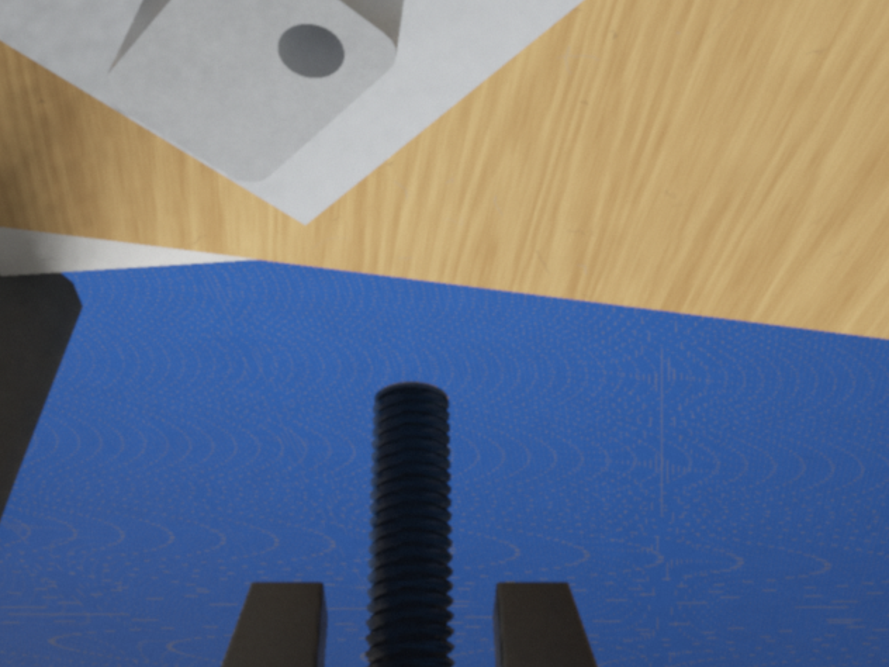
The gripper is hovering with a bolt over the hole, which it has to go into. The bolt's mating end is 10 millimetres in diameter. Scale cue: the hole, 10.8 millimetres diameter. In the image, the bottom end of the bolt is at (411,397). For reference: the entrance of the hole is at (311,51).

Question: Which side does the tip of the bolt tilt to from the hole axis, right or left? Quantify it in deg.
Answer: Left, 5 deg
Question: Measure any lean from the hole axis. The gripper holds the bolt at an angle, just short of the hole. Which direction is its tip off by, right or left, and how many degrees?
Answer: Left, 5 degrees
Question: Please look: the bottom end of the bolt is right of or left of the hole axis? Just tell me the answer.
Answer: Right
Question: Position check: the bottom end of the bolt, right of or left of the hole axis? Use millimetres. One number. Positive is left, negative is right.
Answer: -21.8
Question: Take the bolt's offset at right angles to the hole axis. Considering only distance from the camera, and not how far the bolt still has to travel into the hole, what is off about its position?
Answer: It is too far from the camera
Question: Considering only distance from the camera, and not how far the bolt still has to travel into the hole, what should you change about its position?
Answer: Move it closer to the camera
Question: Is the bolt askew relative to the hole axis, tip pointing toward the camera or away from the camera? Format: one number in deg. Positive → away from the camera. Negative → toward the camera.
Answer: -6
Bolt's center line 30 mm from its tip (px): (409,649)
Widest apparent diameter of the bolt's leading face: 74 px
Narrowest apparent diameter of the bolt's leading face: 34 px
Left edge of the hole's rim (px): (277,46)
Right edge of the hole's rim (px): (344,57)
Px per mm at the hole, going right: 6.3
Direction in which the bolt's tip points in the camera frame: [0.00, -0.78, 0.63]
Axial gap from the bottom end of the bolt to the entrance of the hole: 53.9 mm
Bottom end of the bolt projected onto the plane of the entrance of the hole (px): (435,122)
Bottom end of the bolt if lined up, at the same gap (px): (244,324)
